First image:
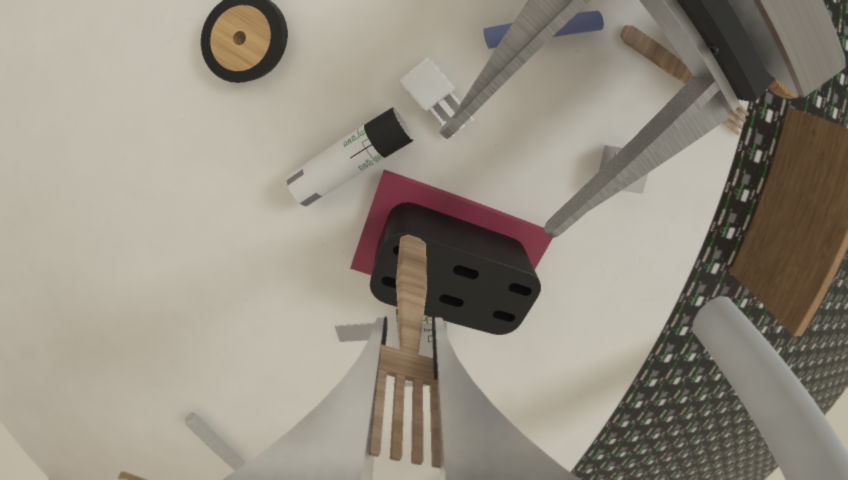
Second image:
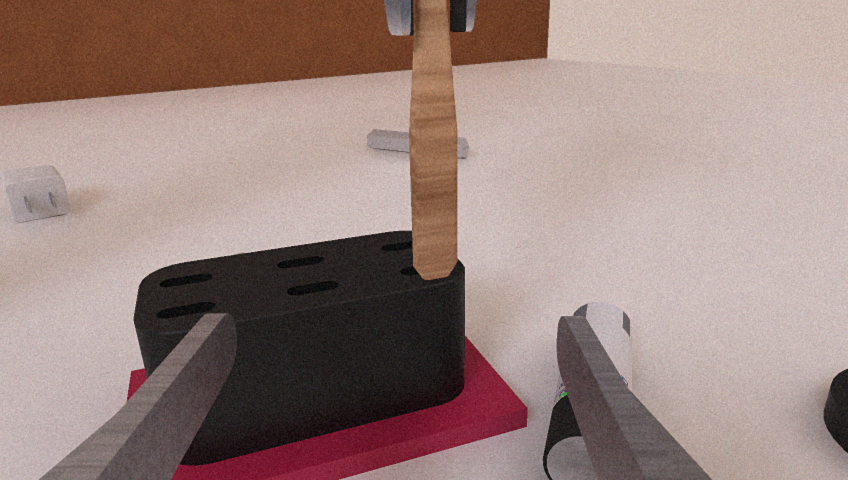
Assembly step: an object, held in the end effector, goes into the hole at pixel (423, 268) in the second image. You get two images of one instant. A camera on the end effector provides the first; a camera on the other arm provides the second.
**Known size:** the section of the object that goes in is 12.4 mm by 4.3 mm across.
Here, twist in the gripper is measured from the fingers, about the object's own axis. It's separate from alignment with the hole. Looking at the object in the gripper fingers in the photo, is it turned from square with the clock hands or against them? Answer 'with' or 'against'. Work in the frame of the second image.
with
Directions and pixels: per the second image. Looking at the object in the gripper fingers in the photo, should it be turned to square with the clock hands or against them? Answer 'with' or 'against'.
against
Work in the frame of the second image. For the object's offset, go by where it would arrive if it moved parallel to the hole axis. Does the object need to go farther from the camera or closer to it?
Farther from the camera, by 8.8 mm.
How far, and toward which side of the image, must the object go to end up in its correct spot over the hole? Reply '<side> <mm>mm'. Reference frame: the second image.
left 3.3mm
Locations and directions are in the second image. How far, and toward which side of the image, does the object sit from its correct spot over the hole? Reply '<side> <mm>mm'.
right 3.3mm
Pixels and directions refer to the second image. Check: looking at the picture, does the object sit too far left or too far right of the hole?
Too far right
